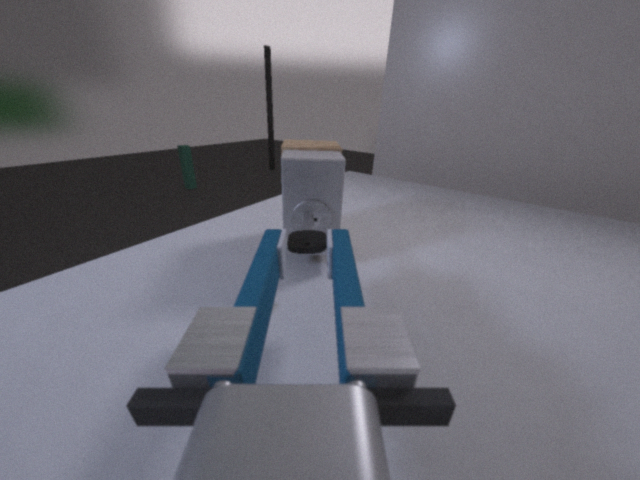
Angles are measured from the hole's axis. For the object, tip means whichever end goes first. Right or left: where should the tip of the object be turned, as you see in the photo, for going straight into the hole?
left
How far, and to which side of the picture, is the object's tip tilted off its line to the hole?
3.4° to the right
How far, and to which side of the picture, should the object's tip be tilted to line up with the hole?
3.4° to the left
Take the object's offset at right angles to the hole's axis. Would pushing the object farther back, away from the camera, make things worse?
No
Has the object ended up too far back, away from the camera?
No
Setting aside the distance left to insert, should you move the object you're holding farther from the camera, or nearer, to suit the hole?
Farther
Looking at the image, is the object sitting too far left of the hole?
Yes
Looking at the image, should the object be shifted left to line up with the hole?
No
